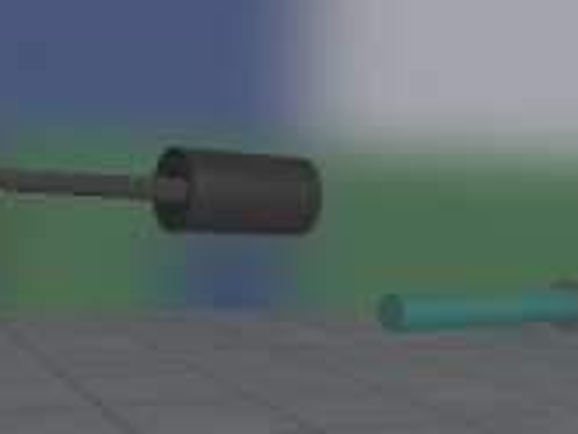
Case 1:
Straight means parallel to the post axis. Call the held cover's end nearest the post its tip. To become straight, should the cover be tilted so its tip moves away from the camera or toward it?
It should be tilted so its tip moves away from the camera.
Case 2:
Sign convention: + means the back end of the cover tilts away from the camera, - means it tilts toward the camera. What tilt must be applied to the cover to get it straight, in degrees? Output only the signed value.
-4
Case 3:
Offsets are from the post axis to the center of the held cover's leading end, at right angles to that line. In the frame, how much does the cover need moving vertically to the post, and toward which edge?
18.6 mm, toward the bottom edge
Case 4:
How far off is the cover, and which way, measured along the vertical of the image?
18.6 mm toward the top
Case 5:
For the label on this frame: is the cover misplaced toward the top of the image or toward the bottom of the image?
Top
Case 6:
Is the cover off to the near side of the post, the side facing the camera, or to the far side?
far
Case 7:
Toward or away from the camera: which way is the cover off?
Away from the camera
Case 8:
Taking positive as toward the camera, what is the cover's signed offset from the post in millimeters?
-3.7 mm
